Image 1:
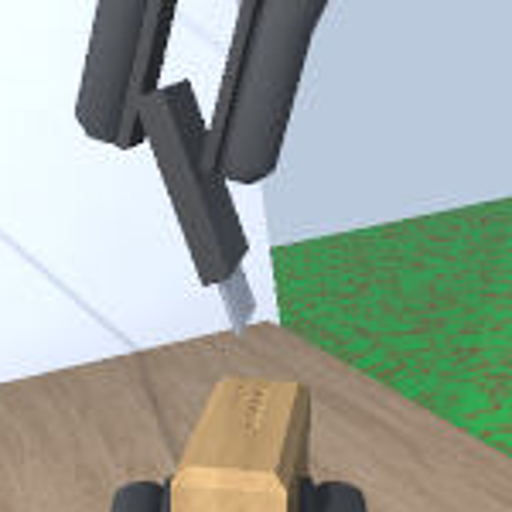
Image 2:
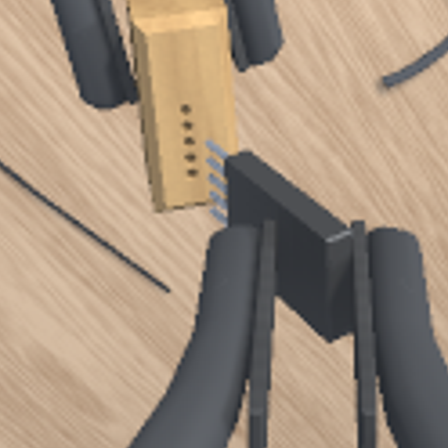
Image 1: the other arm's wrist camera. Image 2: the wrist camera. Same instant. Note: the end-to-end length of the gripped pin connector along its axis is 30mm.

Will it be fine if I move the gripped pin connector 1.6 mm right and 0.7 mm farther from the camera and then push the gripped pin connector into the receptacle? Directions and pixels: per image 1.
No. Tilt the gripped pin connector's tail end 20° right and 3° closer to the camera, pivoting on its tip. Then make that move, and guide it straight in.

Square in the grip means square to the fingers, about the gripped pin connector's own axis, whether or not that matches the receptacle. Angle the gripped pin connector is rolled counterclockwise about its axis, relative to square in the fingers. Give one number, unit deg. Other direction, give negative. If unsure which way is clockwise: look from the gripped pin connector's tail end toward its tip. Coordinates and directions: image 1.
3
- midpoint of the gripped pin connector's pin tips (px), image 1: [246, 321]
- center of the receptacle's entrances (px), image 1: [257, 408]
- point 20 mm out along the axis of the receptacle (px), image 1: [261, 254]
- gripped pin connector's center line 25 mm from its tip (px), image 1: [176, 126]
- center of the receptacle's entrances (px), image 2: [188, 142]
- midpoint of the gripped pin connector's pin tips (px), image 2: [210, 176]
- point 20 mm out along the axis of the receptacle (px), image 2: [209, 218]
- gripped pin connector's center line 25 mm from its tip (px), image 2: [317, 267]
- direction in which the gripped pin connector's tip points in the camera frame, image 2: [-0.55, -0.27, 0.79]
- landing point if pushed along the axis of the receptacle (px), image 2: [198, 135]
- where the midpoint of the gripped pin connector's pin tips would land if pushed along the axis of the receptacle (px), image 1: [245, 410]
